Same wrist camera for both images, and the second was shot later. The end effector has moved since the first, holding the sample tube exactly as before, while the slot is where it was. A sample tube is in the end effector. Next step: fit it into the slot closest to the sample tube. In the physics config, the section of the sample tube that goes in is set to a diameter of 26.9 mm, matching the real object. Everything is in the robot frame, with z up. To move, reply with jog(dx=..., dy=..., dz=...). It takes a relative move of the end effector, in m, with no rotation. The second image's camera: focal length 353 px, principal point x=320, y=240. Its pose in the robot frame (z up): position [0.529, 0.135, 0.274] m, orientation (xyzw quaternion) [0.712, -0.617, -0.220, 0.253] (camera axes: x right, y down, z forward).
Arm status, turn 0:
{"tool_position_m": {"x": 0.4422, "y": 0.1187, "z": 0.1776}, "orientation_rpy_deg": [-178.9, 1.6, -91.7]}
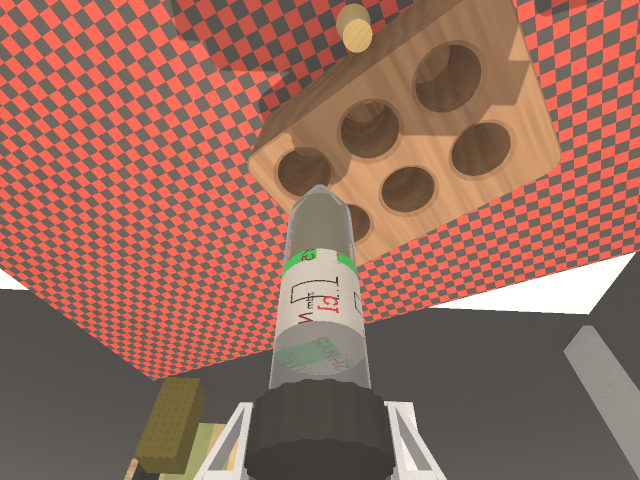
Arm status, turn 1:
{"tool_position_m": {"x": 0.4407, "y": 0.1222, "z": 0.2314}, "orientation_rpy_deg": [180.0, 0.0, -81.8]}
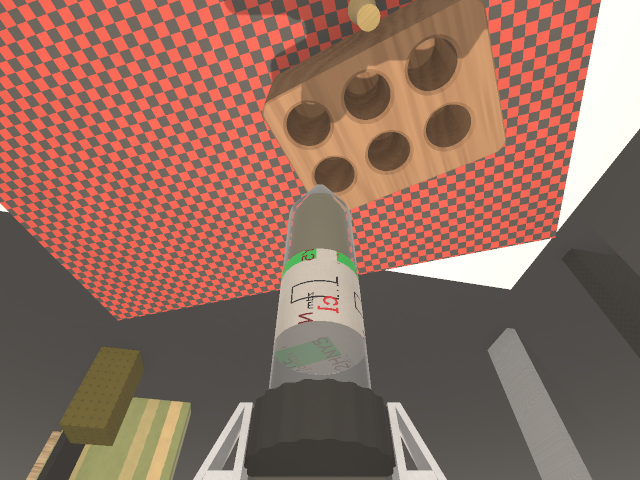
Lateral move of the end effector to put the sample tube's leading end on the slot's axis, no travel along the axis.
jog(dx=0.0042, dy=0.0078, dz=0.0000)
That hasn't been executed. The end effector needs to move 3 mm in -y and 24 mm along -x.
jog(dx=-0.0240, dy=-0.0030, dz=0.0000)
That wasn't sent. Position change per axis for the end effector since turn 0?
{"x": -0.0015, "y": 0.0035, "z": 0.0538}
